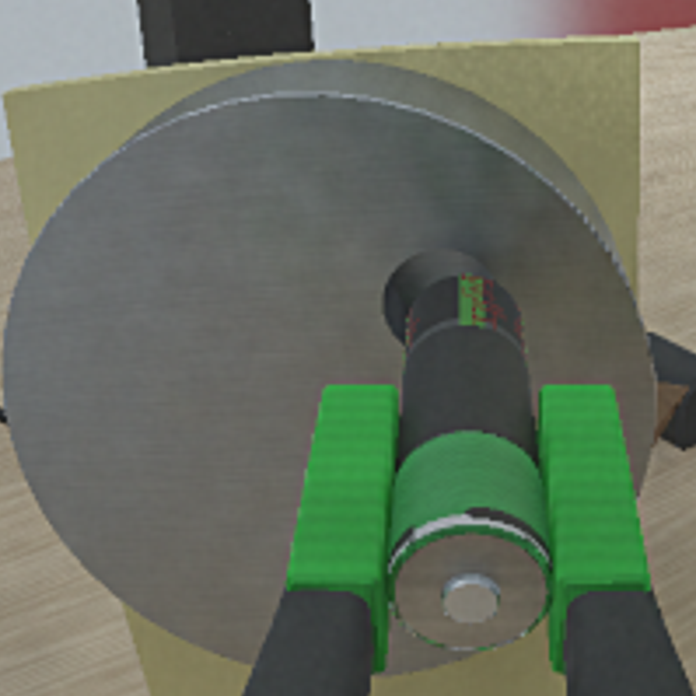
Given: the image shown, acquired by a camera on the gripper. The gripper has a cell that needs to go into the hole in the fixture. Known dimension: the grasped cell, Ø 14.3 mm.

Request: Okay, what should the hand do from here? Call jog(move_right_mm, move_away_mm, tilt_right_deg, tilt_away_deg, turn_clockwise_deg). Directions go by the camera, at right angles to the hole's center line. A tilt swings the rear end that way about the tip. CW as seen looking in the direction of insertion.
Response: jog(-3.1, 1.4, -1, -3, 0)
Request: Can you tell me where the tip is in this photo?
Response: (464,326)
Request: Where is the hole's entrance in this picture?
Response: (441,304)
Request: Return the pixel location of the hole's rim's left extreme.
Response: (382,302)
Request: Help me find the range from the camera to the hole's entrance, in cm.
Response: 14.2 cm
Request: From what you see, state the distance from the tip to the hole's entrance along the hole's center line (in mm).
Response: 10.0
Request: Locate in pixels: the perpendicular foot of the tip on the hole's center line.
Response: (439,335)
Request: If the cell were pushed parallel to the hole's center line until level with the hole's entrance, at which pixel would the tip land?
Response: (465,295)
